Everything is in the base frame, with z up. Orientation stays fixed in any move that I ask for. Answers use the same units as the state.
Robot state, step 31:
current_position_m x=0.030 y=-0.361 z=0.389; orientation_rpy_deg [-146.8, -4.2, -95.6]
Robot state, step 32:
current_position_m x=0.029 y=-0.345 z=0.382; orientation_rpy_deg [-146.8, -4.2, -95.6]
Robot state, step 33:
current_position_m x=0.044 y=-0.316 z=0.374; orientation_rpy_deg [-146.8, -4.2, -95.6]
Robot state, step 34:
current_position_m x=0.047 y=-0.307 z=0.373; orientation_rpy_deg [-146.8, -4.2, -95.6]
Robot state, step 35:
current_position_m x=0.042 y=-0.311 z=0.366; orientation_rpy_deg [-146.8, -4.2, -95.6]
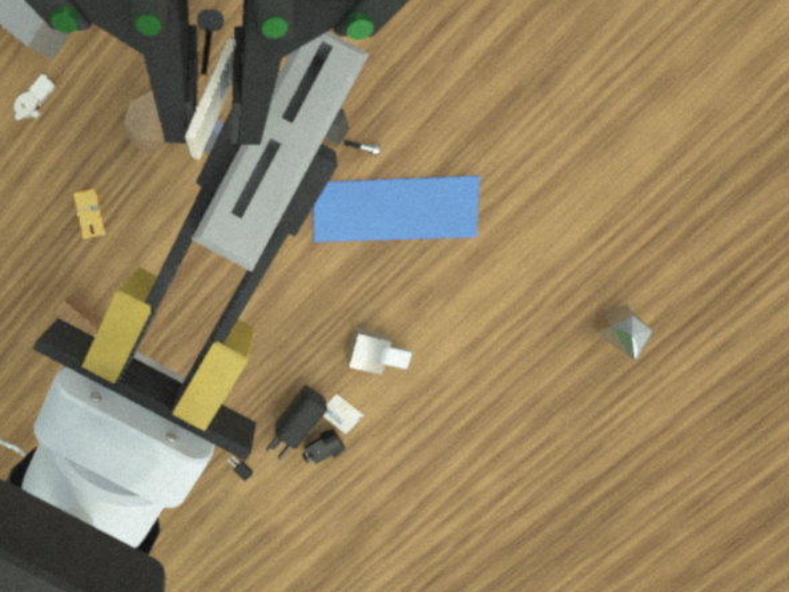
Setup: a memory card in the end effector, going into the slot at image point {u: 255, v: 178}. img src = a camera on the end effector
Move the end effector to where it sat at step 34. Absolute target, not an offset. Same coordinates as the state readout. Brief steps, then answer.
Now at x=0.042 y=-0.311 z=0.366
Move by x=0.005 y=0.004 z=0.007
x: 0.042 + 0.005 = 0.047
y: -0.311 + 0.004 = -0.307
z: 0.366 + 0.007 = 0.373
=> x=0.047 y=-0.307 z=0.373
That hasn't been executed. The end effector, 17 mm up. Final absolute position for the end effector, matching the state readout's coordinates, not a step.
x=0.042 y=-0.311 z=0.383
